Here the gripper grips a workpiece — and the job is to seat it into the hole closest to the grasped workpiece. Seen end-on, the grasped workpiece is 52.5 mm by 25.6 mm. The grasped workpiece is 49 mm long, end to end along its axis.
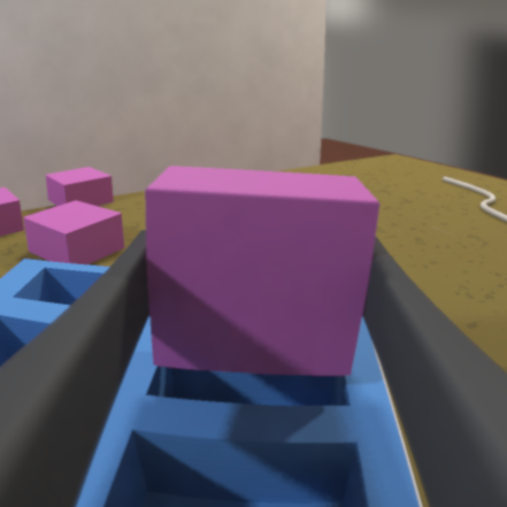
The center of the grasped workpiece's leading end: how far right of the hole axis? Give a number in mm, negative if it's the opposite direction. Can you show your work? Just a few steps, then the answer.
Leading end at [252, 346], hole at [250, 370]
Gap along the axis ≈ 7.9 mm
Pushed straight in, it lands at [252, 367]
Its miss has a component of 2.5 px right
Scale that way ≈ 3.4 px/mm
Offset = 2.5 / 3.4 = 0.7 mm
Answer: 0.7
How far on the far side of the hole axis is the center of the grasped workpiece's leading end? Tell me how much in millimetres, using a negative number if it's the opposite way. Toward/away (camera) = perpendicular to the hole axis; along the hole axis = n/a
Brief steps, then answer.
Leading end at [252, 346], hole at [250, 370]
Gap along the axis ≈ 7.9 mm
Pushed straight in, it lands at [252, 367]
Its miss has a component of 3.3 px away from the camera
Scale that way ≈ 2.09 px/mm
Offset = 3.3 / 2.09 = 1.6 mm
Answer: 1.6
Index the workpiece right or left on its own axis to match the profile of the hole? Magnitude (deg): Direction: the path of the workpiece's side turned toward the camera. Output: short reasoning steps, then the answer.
Across its leading end, its midline runs from [162, 339] to [342, 349]
Matched to the hole, that would run from [163, 337] to [343, 351]
So it's rolled about 2° right
Answer: 2 degrees left
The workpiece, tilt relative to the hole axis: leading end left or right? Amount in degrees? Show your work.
Leading end at [252, 346]
30 mm back along its center line: [258, 251]
If it were straight, that would be at [254, 252]
The difference has a component of 4.4 px right
At about 3.88 px/mm, that's 4.4 / 3.88 = 1.1 mm
Its upper end leans asin(1.1 / 30) = 2° that way, so its leading end points left
Answer: 2 degrees left
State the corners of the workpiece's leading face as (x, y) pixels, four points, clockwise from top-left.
[170, 317], [336, 326], [350, 376], [153, 366]
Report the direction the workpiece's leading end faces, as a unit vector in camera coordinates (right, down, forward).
[-0.06, 0.96, 0.26]
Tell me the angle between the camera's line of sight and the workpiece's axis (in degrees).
55
